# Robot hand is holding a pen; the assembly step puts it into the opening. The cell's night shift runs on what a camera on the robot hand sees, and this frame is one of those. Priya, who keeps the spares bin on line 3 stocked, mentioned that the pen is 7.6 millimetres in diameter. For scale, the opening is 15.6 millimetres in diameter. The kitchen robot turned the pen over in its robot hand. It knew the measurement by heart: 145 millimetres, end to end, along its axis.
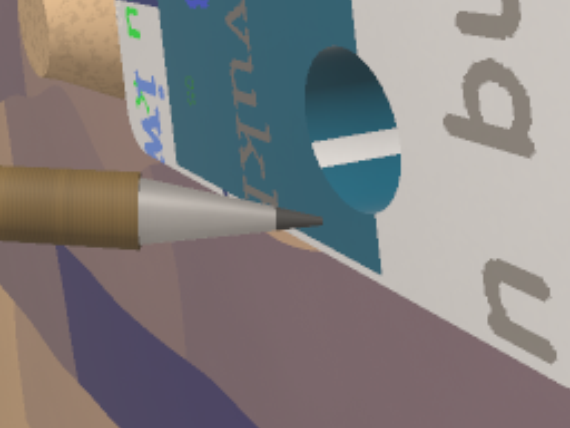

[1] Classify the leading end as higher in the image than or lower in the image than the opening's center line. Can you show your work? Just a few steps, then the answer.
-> Leading end at [322, 221], opening at [349, 129]
Gap along the axis ≈ 2.3 mm
Pushed straight in, it lands at [343, 217]
Its miss has a component of 86.1 px down in the image
Scale that way ≈ 11.05 px/mm
Offset = 86.1 / 11.05 = 7.8 mm
Final answer: lower
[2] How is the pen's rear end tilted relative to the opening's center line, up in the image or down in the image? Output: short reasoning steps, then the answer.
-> Leading end at [322, 221]
30 mm back along its center line: [12, 203]
If it were straight, that would be at [20, 277]
The difference has a component of 73.7 px up in the image
At about 10.75 px/mm, that's 73.7 / 10.75 = 6.9 mm
Its rear end leans asin(6.9 / 30) = 13° that way, so its leading end points down in the image
Final answer: up
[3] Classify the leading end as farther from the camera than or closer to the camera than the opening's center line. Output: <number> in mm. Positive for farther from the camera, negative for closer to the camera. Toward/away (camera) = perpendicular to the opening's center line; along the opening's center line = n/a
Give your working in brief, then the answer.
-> Leading end at [322, 221], opening at [349, 129]
Gap along the axis ≈ 2.3 mm
Pushed straight in, it lands at [343, 217]
Its miss has a component of 28.9 px farther from the camera
Scale that way ≈ 5.36 px/mm
Offset = 28.9 / 5.36 = 5.4 mm
Final answer: 5.4
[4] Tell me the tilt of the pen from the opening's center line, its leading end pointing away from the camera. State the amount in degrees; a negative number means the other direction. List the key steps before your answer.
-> If it were straight, the pen would be seen about 63° from end-on
It's seen about 85° from end-on
Its rear end leans 85 - 63 = 22° farther from the camera, so its leading end points closer to the camera
Final answer: -22
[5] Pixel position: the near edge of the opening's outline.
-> [394, 117]
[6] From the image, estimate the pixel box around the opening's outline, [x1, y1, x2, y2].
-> [304, 46, 401, 213]
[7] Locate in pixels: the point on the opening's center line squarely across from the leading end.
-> [327, 132]
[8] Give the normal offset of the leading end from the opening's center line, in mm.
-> 9.5
